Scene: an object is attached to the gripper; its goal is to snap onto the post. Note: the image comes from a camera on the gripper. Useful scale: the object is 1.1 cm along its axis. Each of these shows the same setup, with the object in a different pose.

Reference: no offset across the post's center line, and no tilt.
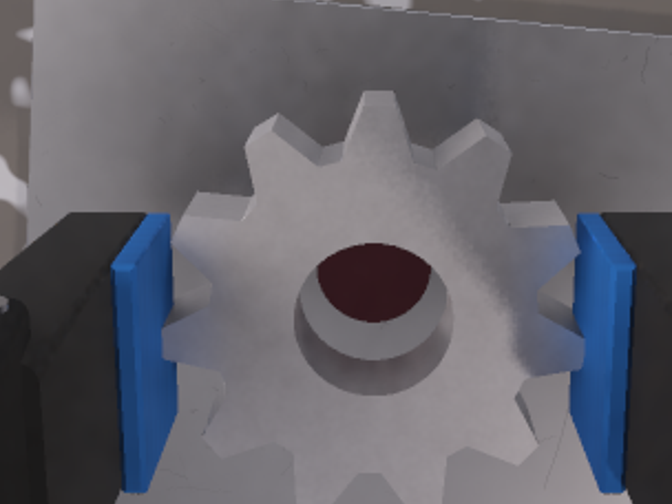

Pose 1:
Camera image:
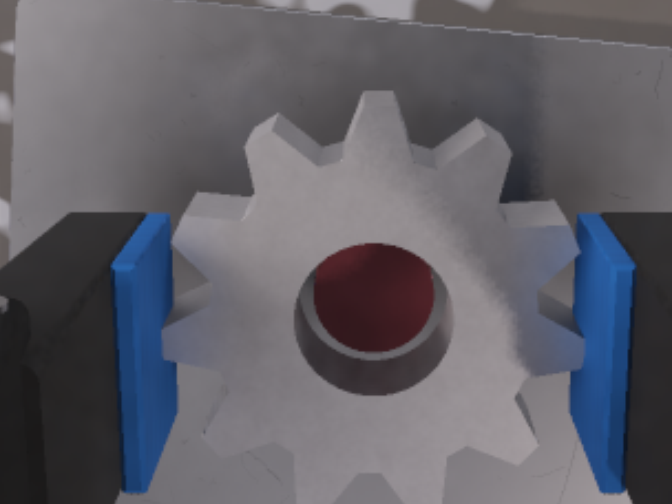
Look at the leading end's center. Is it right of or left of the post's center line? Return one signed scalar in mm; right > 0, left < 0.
0
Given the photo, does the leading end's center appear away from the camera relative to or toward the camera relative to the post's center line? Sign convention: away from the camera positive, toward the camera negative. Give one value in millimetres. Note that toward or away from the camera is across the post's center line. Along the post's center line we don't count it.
-1
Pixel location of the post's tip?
(373, 295)

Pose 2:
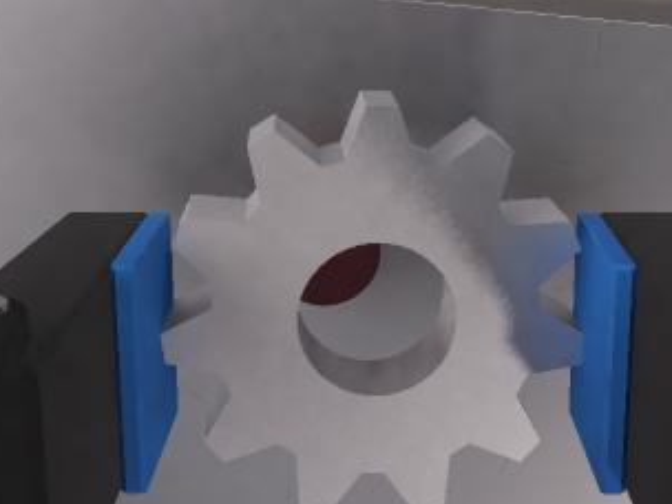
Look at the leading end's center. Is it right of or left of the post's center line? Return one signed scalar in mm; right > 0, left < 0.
+5
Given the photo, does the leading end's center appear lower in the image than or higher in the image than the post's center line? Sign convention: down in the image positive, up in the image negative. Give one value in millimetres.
+2
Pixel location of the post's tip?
(323, 251)

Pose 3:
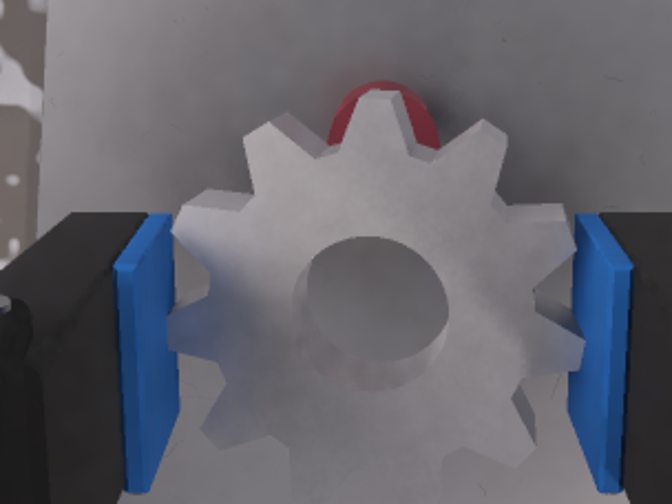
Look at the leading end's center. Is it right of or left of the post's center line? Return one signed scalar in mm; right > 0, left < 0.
0
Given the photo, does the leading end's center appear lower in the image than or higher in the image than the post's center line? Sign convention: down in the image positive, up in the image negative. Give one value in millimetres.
+14
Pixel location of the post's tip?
(383, 147)

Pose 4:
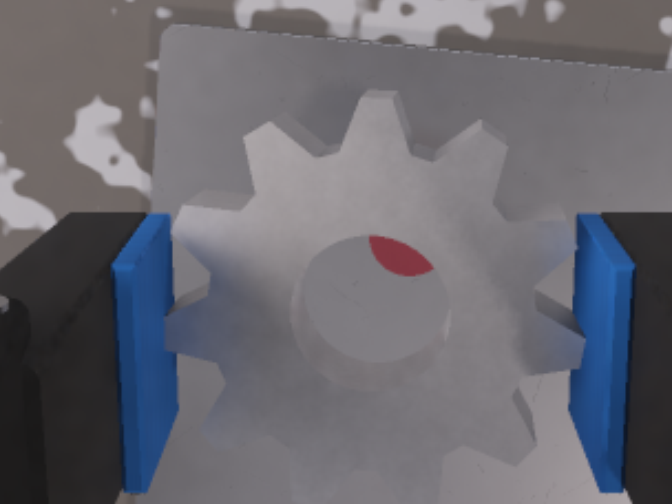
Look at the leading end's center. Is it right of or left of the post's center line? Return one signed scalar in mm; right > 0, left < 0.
-5
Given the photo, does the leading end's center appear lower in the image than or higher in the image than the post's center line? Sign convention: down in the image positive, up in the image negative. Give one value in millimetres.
-13
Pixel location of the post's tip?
(410, 237)
